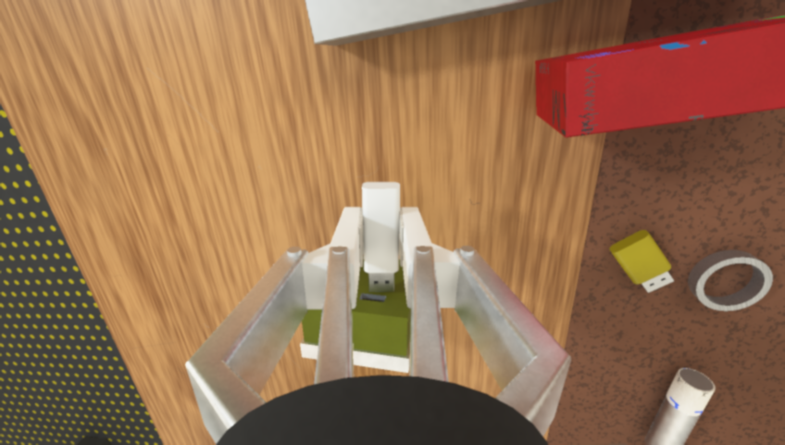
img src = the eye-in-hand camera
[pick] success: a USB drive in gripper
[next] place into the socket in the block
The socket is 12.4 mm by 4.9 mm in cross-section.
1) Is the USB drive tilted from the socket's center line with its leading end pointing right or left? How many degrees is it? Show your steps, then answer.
Leading end at (381, 289)
50 mm back along its center line: (381, 192)
If it were straight, that would be at (381, 192)
The difference has a component of 0.0 px right
At about 2.33 px/mm, that's 0.0 / 2.33 = 0.0 mm
Its back end leans asin(0.0 / 50) = 0° that way
Answer: 0 deg
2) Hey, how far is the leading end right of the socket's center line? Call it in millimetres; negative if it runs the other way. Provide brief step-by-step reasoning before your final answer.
Leading end at (381, 289), socket at (372, 297)
Gap along the axis ≈ 3.5 mm
Pushed straight in, it lands at (381, 295)
Its miss has a component of 8.9 px right
Scale that way ≈ 2.05 px/mm
Offset = 8.9 / 2.05 = 4.3 mm
Answer: +4.3
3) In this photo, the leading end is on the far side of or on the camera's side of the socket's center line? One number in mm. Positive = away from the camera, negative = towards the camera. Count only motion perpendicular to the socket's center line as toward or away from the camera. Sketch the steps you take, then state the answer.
Leading end at (381, 289), socket at (372, 297)
Gap along the axis ≈ 3.5 mm
Pushed straight in, it lands at (381, 295)
Its miss has a component of 2.2 px away from the camera
Scale that way ≈ 1.25 px/mm
Offset = 2.2 / 1.25 = 1.8 mm
Answer: +1.8
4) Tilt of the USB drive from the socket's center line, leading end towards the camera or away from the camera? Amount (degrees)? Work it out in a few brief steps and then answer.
If it were straight, the USB drive would be seen about 54° from end-on
It's seen about 54° from end-on
Its back end leans 54 - 54 = 0°
Answer: 0 deg
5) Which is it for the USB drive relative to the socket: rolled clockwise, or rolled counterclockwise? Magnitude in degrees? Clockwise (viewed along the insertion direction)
counterclockwise, 12 deg
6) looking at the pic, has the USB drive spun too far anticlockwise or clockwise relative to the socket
anticlockwise
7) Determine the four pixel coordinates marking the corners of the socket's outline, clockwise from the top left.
(361, 293), (386, 296), (384, 302), (359, 299)
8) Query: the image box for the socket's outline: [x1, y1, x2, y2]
[359, 293, 386, 302]
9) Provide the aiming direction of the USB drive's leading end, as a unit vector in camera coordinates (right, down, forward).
[-0.01, 0.91, 0.42]
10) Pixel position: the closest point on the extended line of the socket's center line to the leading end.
(372, 291)
